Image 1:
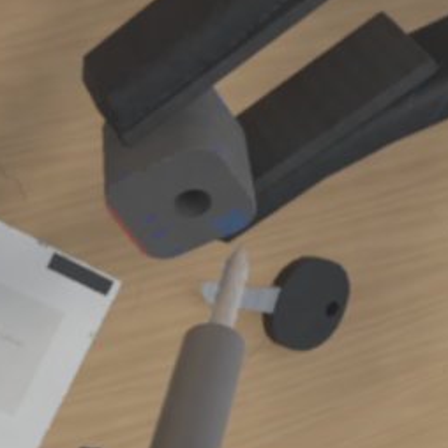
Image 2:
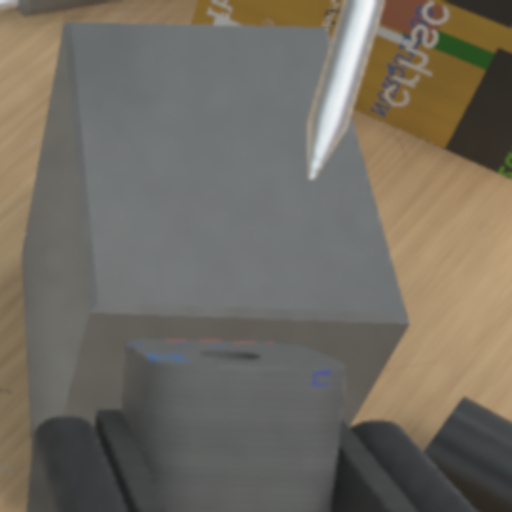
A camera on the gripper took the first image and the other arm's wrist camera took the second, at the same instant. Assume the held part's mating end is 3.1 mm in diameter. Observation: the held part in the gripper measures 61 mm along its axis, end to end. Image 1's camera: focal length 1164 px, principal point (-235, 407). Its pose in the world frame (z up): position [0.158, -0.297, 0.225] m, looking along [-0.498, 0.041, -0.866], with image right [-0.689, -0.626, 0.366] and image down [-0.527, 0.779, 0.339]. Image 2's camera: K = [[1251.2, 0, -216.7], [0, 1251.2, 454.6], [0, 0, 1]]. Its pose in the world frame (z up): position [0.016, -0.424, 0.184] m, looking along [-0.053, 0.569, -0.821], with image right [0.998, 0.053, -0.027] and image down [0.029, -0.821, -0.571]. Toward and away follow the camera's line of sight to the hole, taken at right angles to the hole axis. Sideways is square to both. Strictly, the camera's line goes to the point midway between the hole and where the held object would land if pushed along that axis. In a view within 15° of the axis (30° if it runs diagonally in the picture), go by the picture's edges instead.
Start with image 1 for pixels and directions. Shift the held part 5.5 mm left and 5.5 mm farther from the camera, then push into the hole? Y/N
No. Tilt the held part's rear end 14° right and 9° farther from the camera, pivoting on its leading end. Then make that move, and guide it straight in.
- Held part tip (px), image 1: (242, 245)
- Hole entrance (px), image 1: (192, 203)
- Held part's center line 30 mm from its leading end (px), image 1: (197, 404)
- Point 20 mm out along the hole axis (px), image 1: (203, 307)
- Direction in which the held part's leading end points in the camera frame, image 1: [0.42, -0.67, 0.61]
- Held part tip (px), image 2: (310, 180)
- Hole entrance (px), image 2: (229, 355)
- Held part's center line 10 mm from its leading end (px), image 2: (346, 59)
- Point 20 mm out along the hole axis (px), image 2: (251, 125)
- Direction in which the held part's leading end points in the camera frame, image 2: [-0.26, 0.96, 0.08]
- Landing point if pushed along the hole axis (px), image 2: (290, 368)
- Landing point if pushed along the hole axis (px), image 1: (230, 166)

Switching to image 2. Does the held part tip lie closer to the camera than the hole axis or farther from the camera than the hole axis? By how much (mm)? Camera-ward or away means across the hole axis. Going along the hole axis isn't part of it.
Closer, 5.9 mm
